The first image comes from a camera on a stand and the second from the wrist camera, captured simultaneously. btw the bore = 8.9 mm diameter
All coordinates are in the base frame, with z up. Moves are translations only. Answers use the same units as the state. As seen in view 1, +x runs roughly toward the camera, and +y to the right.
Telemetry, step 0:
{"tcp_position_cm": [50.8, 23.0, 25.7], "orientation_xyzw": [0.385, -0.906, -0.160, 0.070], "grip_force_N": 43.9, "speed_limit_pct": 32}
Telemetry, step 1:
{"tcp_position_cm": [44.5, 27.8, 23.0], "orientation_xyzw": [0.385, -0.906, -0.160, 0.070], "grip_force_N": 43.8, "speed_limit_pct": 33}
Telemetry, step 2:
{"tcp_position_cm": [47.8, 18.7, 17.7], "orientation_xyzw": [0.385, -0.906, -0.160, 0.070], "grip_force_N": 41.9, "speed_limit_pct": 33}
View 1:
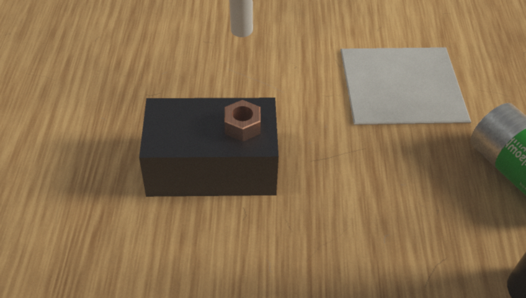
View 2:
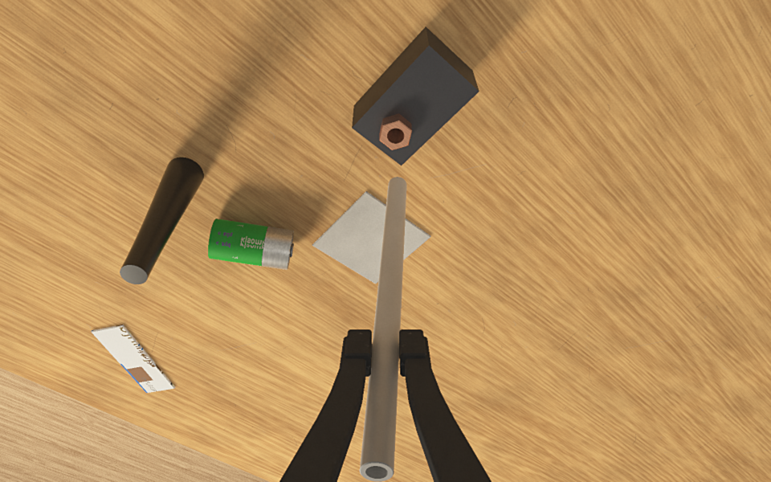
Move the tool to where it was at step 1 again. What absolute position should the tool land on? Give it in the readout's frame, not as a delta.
[44.5, 27.8, 23.0]
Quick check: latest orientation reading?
[0.385, -0.906, -0.160, 0.070]
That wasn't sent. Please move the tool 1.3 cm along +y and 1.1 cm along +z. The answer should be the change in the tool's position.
[0.0, 1.3, 1.1]
